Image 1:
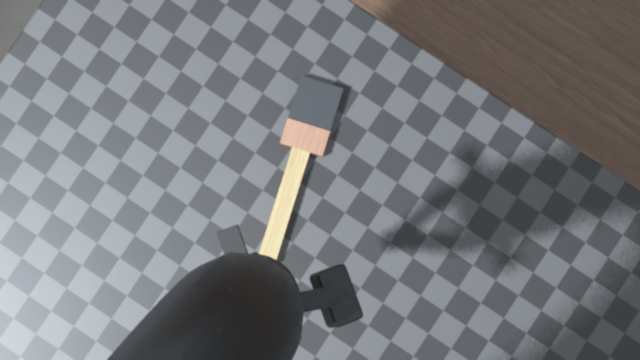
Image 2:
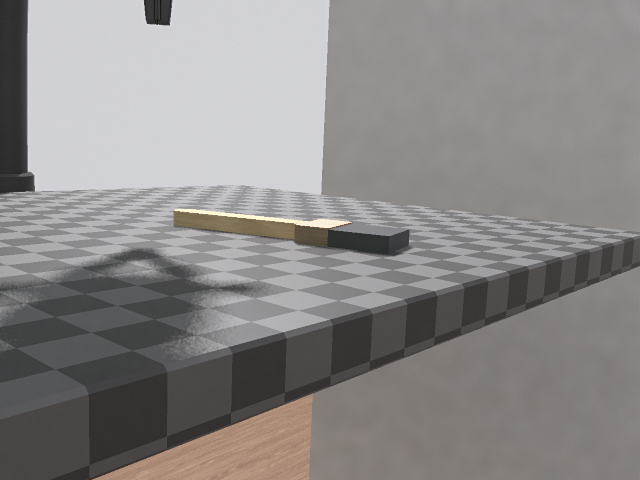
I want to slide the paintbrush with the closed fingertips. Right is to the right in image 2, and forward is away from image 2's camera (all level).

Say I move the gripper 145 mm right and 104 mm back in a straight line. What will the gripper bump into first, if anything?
Nothing
